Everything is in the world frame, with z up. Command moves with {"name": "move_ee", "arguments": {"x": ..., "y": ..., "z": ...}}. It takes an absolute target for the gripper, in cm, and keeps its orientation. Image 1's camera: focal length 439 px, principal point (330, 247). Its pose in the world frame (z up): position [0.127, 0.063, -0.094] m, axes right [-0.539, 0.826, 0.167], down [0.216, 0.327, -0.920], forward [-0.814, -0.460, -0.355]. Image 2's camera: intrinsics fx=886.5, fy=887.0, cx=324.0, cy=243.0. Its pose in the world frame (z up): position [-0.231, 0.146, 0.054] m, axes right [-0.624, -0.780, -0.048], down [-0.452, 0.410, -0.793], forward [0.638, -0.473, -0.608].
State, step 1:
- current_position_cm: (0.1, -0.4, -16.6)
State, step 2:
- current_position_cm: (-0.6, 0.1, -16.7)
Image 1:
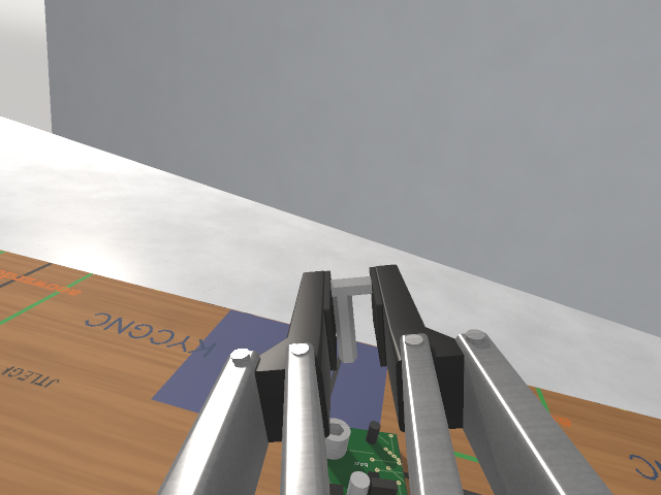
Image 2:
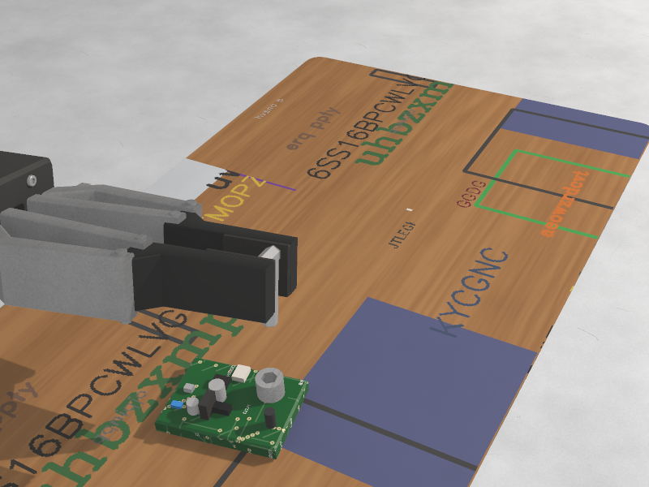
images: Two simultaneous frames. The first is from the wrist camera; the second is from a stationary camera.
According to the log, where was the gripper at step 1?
(0.1, -0.4, -16.6)
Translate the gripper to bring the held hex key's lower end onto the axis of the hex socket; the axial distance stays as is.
{"name": "move_ee", "arguments": {"x": -0.4, "y": 0.3, "z": -16.7}}
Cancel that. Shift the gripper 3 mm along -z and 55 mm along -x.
{"name": "move_ee", "arguments": {"x": -6.1, "y": 0.1, "z": -17.0}}
